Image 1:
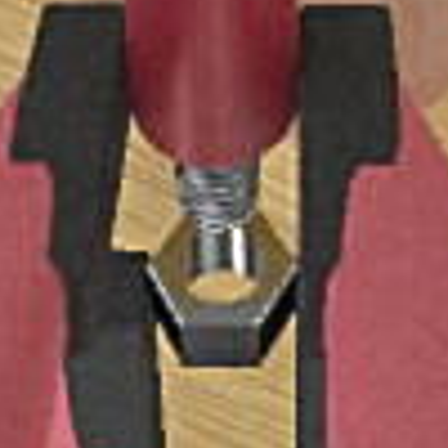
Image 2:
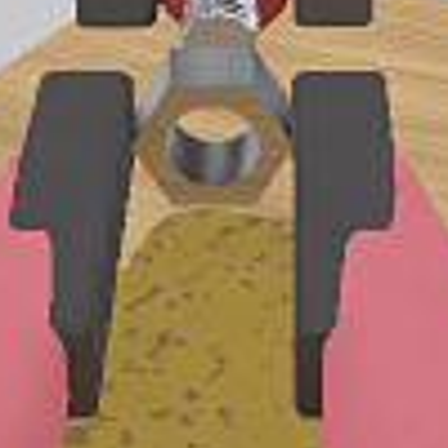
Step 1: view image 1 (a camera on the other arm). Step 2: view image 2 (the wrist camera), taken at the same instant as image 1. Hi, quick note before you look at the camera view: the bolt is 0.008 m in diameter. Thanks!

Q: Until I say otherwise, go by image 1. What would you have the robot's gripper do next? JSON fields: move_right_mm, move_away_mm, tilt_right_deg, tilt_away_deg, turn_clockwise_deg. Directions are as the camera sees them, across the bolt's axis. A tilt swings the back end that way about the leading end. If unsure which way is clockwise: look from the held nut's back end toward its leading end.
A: {"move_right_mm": 0.0, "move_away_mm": 0.0, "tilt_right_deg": 0, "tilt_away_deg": 0, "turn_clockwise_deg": 0}
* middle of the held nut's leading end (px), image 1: (221, 264)
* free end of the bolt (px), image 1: (218, 196)
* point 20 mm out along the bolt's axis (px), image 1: (224, 326)
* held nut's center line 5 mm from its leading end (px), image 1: (223, 296)
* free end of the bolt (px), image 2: (219, 45)
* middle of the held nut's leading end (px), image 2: (215, 103)
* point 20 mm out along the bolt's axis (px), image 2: (210, 168)
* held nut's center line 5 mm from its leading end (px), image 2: (212, 135)
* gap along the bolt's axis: 10.1 mm
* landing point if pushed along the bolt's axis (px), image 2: (219, 45)
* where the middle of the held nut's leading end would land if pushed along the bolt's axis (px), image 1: (219, 196)
